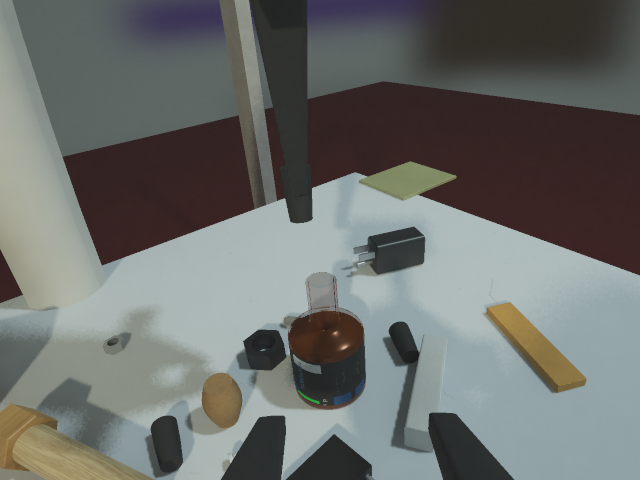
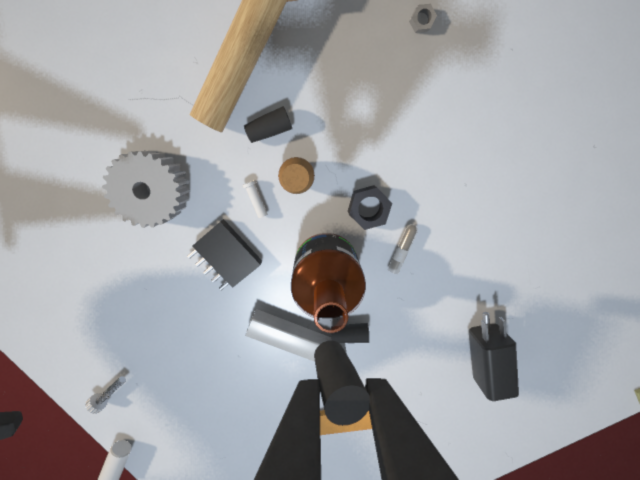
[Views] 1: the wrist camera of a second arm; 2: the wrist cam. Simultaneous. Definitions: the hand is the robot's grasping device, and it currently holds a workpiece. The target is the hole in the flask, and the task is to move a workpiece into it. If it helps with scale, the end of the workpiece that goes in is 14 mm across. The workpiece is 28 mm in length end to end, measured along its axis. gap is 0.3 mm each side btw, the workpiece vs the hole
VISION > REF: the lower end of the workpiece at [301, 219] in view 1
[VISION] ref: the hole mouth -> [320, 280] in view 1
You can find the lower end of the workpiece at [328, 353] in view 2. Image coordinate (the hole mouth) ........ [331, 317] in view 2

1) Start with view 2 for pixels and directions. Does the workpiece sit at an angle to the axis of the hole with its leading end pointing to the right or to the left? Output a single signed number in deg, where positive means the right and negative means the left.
-10
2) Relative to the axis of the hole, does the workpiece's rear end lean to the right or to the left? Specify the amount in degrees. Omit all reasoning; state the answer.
Right, 10°
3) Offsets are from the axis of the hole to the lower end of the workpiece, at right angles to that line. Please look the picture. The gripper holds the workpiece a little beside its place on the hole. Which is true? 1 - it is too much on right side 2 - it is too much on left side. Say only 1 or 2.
2
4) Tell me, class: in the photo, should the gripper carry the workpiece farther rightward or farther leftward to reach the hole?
It should carry it farther rightward.
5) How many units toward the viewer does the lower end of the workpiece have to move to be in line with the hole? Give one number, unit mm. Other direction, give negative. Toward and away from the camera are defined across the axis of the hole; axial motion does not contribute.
-7.3
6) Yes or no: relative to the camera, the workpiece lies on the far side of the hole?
No
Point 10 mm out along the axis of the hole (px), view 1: [319, 265]
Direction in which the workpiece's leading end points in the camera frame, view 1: [0.09, 0.94, 0.33]
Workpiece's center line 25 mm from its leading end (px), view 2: [345, 399]
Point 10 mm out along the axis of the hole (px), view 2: [332, 328]
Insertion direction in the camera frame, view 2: [-0.01, -0.28, 0.96]
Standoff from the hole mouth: 40.9 mm
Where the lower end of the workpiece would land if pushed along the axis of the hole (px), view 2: [325, 305]
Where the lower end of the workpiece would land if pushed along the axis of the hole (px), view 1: [308, 284]
